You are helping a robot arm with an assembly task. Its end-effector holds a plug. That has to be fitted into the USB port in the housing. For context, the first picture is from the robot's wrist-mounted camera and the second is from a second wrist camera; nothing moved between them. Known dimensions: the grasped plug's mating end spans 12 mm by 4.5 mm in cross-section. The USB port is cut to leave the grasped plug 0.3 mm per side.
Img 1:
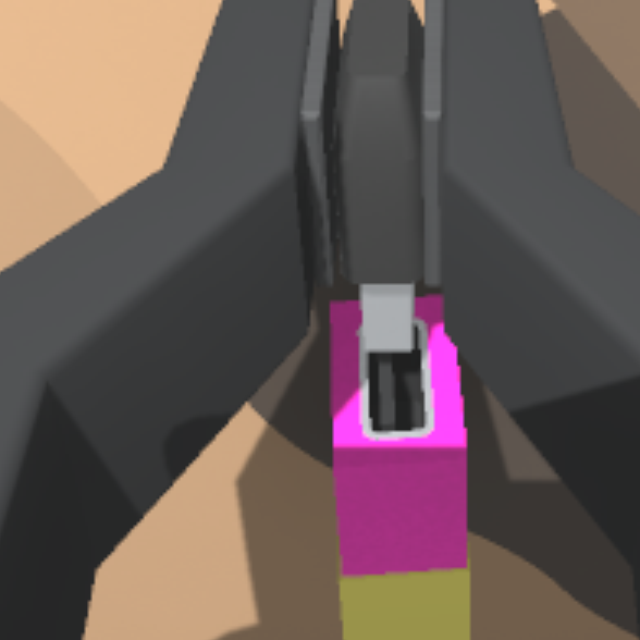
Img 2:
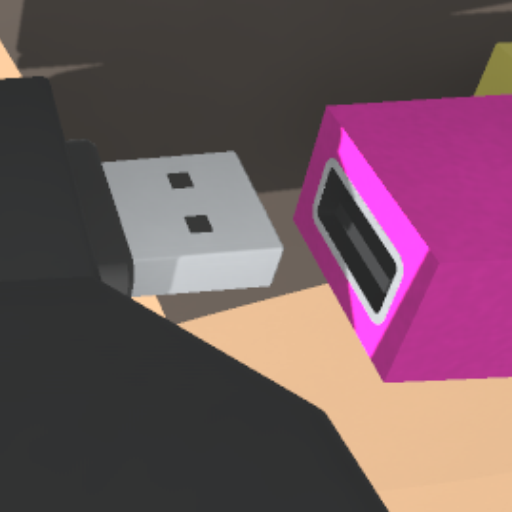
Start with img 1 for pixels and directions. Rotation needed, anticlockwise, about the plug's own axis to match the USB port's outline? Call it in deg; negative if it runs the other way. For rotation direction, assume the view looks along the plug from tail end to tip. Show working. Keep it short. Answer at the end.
Across its tip, its midline runs from [366, 301] to [414, 301]
Matched to the USB port, that would run from [366, 302] to [414, 299]
So it's rolled about 5° clockwise
Answer: +5
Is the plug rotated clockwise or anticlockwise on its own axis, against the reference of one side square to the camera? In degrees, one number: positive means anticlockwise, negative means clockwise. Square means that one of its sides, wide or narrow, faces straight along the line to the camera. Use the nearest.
-4
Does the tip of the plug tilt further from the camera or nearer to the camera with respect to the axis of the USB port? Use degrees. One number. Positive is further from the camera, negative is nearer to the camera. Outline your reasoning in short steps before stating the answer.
If it were straight, the plug would be seen about 42° from end-on
It's seen about 39° from end-on
Its tail end leans 42 - 39 = 3° nearer to the camera, so its tip points further from the camera
Answer: +3
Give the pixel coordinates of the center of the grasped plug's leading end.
[390, 301]
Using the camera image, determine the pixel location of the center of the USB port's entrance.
[395, 376]
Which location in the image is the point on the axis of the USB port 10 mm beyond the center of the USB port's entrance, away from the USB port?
[392, 305]
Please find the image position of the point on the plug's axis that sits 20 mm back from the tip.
[384, 151]
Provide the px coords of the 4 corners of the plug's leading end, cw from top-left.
[369, 253], [415, 253], [412, 352], [363, 352]
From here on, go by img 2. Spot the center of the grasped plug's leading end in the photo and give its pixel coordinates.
[253, 215]
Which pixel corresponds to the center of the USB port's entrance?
[353, 237]
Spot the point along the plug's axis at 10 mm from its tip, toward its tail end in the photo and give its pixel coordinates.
[132, 226]
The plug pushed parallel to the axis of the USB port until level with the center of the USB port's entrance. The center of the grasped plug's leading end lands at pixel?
[336, 211]
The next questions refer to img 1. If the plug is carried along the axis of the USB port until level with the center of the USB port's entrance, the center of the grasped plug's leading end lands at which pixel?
[392, 347]
